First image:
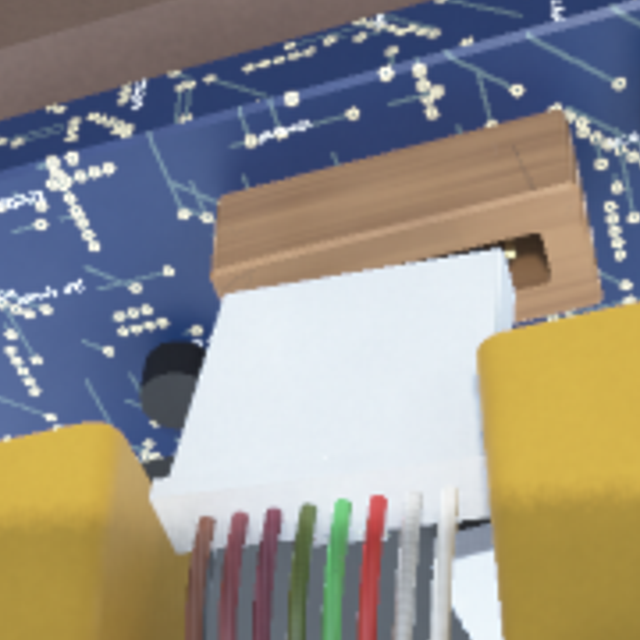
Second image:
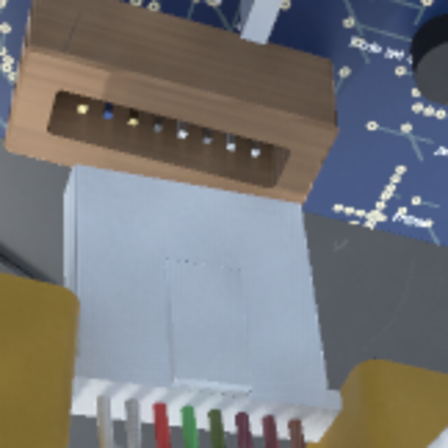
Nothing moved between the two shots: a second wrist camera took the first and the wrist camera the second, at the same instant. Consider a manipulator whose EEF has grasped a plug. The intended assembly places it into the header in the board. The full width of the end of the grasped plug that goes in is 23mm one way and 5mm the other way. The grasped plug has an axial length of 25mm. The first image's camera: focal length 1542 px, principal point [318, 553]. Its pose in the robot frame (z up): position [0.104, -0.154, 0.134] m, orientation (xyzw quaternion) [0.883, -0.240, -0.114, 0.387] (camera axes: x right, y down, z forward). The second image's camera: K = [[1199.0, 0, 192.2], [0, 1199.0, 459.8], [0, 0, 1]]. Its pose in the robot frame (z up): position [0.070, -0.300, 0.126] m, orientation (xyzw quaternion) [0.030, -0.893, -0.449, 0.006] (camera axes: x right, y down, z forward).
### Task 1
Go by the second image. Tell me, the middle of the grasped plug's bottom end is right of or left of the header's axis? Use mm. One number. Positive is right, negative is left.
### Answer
1.5
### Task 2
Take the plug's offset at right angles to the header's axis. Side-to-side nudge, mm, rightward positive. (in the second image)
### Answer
-1.5 mm
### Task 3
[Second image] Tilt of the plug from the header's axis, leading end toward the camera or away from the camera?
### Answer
toward
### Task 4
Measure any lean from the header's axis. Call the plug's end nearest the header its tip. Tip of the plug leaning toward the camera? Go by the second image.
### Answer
Yes
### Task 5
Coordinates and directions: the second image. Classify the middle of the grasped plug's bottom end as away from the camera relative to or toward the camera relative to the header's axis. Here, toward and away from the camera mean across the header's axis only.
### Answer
away
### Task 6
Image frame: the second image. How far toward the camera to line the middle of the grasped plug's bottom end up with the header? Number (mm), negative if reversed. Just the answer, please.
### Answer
3.9
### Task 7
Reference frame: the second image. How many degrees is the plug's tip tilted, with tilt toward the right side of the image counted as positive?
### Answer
-5°
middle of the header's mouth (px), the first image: [407, 290]
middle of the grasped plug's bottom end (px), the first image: [367, 295]
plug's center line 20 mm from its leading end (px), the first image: [334, 462]
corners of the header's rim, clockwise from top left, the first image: [262, 297], [540, 231], [553, 282], [283, 345]
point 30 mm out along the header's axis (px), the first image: [417, 558]
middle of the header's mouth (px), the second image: [169, 141]
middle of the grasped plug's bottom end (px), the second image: [183, 200]
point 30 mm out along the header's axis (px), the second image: [160, 377]
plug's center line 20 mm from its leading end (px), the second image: [197, 367]
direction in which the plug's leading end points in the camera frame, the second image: [-0.07, -0.86, 0.51]
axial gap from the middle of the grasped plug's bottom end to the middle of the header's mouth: 3.9 mm
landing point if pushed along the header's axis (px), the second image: [184, 173]
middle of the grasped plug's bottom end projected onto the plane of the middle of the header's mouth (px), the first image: [367, 265]
